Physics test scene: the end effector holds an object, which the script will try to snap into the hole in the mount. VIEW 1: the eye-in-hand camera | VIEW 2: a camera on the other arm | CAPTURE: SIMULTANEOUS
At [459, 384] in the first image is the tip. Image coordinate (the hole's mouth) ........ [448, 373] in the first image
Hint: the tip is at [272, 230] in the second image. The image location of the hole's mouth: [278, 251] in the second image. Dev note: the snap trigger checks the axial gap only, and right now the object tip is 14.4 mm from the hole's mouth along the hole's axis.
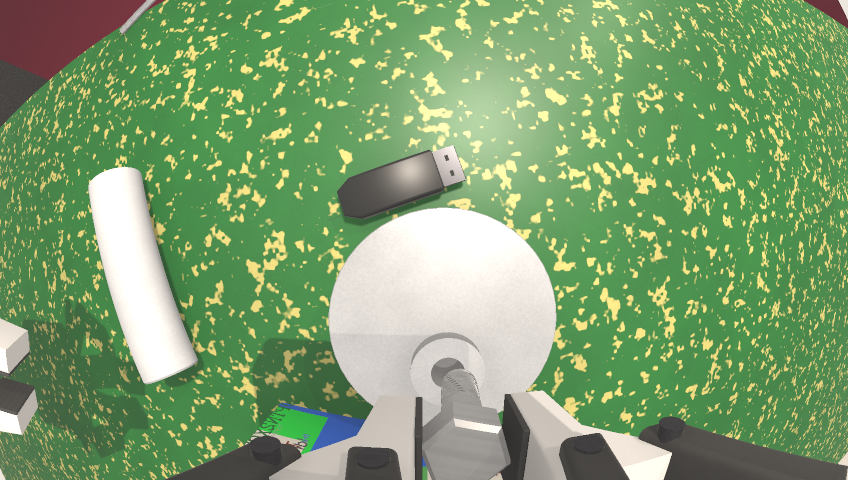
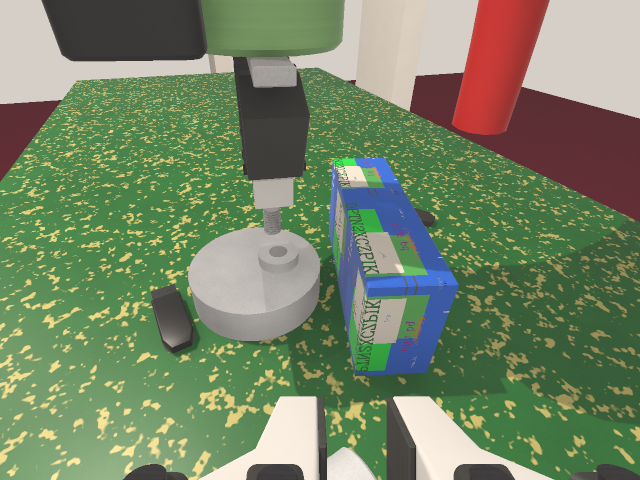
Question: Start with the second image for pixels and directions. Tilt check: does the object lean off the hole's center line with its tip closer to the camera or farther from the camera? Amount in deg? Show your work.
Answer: Tip at [272, 230]
10 mm back along its center line: [271, 216]
If it were straight, that would be at [271, 215]
The difference has a component of 0.5 px closer to the camera
At about 0.96 px/mm, that's 0.5 / 0.96 = 0.5 mm
Its tail end leans asin(0.5 / 10) = 3° that way, so its tip points farther from the camera
Answer: 3° farther

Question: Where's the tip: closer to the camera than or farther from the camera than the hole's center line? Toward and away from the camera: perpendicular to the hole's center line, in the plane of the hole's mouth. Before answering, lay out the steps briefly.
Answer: The second image: tip at [272, 230], hole at [278, 251]
The first image: tip at [459, 384], hole at [448, 373]
Let g be the gap along the axis, d the offset away from the second image's camera, and s the offset to the right in the second image
s ≈ -2.5 mm
In the second image it looks 12.4 mm out along the axis: 0.78 g + 0.62 d = 12.4
In the first image it looks 2.5 mm across the axis (right is positive): 0.97 d - 0.25 s = 2.5
Solving: g = 14.4 mm, d = 1.9 mm
Answer: farther

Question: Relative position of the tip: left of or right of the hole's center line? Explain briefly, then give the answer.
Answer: Tip at [272, 230], hole at [278, 251]
Gap along the axis ≈ 14.4 mm
Pushed straight in, it lands at [273, 249]
Its miss has a component of 4.2 px left
Scale that way ≈ 1.68 px/mm
Offset = 4.2 / 1.68 = 2.5 mm
Answer: left
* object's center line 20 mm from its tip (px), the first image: [462, 418]
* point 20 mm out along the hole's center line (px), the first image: [452, 400]
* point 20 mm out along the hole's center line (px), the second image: [276, 223]
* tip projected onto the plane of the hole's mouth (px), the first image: [454, 366]
